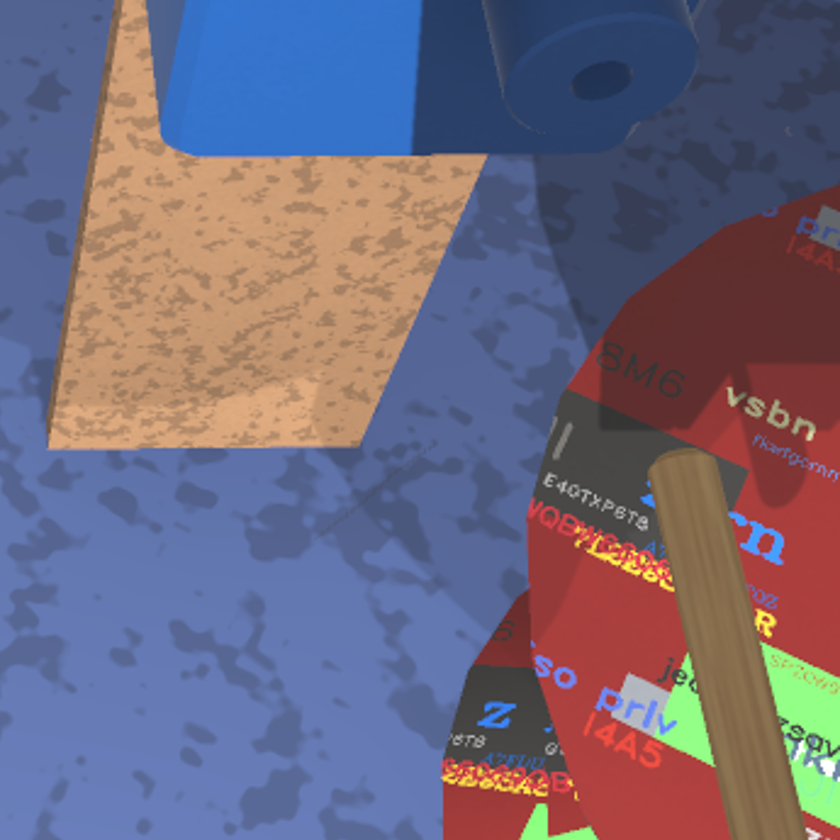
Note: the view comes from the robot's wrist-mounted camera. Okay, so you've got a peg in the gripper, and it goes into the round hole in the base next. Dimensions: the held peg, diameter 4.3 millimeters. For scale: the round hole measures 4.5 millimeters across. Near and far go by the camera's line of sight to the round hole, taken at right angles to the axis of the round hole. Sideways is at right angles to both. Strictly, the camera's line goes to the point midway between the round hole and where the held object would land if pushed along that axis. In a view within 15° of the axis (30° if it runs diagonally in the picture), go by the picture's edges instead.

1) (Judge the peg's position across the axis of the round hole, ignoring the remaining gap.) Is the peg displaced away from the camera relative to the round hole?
No
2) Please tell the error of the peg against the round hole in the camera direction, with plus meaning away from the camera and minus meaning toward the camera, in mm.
-2.1 mm
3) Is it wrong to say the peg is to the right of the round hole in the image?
Yes
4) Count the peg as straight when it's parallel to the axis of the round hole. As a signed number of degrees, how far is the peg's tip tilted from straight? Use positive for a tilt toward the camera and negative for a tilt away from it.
+6.6°
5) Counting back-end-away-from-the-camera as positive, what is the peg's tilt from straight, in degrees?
6.6 degrees
